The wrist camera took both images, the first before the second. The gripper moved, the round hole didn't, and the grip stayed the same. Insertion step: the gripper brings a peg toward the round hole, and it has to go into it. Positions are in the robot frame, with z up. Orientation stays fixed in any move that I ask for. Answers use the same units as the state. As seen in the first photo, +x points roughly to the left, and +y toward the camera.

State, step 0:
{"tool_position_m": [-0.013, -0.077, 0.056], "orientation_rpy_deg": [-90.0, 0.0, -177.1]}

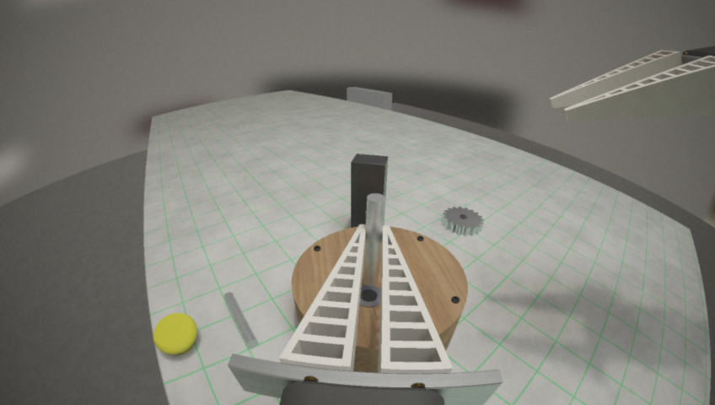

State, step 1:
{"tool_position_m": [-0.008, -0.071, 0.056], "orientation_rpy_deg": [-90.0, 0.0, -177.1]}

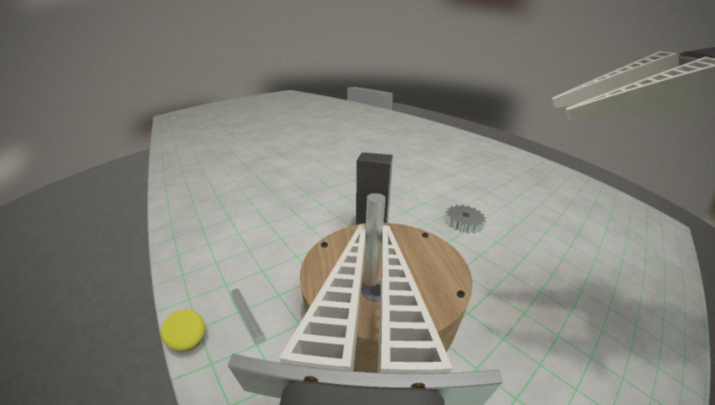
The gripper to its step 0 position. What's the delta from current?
[-0.005, -0.006, 0.000]
